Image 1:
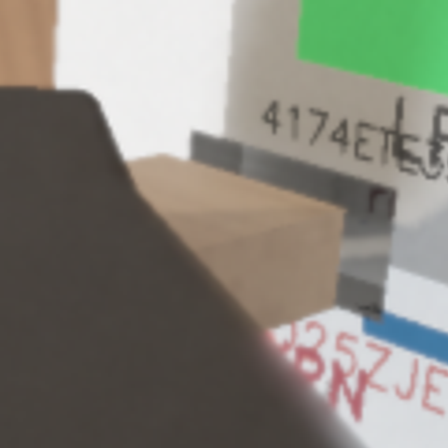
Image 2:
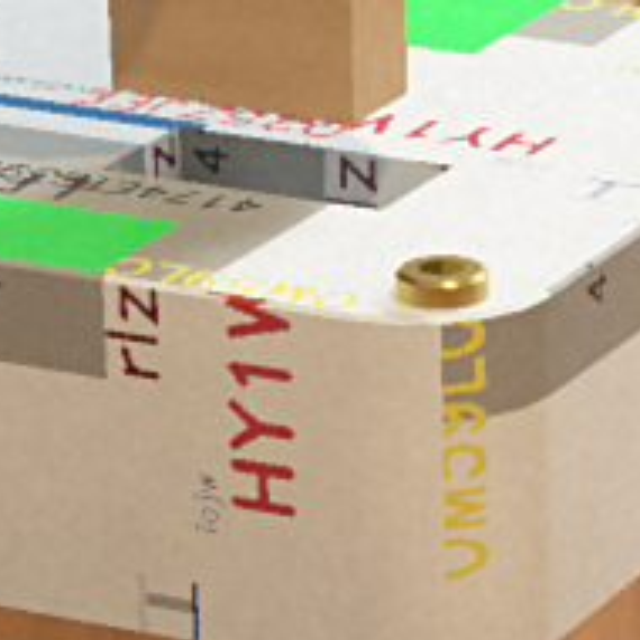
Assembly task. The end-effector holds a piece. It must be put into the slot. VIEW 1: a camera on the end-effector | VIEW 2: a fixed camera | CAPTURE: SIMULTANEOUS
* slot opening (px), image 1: (282, 222)
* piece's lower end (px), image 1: (247, 227)
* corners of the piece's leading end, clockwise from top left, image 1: (165, 152), (345, 208), (334, 308), (158, 243)
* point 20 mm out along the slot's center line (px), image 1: (90, 273)
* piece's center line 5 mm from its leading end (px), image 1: (200, 239)
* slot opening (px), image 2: (277, 167)
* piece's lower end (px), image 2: (259, 92)
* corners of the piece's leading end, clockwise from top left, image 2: (111, 90), (168, 60), (407, 95), (353, 126)
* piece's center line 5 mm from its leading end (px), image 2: (257, 16)
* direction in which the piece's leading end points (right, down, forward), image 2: [-0.01, 0.91, 0.42]
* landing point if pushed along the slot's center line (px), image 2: (261, 169)
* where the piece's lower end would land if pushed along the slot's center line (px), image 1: (291, 215)
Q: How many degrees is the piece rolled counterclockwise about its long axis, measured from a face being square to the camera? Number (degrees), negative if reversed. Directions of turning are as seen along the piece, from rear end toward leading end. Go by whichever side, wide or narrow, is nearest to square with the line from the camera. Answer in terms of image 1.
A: -26
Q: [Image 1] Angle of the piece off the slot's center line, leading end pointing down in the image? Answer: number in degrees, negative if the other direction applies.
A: 0
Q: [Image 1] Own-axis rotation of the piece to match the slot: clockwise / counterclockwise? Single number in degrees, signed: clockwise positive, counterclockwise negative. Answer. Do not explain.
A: 0
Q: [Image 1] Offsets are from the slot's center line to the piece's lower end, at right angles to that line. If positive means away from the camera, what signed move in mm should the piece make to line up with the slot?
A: +1.0 mm
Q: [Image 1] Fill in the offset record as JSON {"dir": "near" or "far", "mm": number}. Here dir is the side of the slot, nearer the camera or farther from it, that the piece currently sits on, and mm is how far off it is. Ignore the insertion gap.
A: {"dir": "near", "mm": 1.0}
